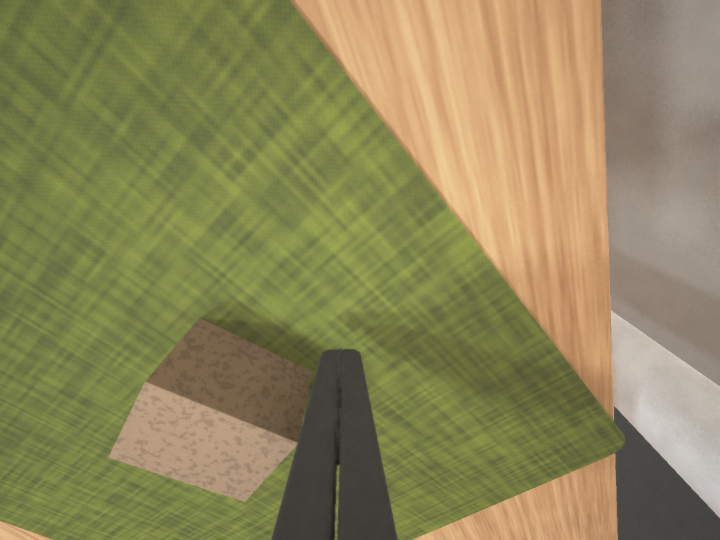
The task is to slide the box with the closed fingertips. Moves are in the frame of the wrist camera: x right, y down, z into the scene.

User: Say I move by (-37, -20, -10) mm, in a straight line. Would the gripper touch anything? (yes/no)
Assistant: no

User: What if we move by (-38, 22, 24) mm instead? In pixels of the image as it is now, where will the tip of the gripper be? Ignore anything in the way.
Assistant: (271, 382)

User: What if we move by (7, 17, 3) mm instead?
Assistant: (358, 388)
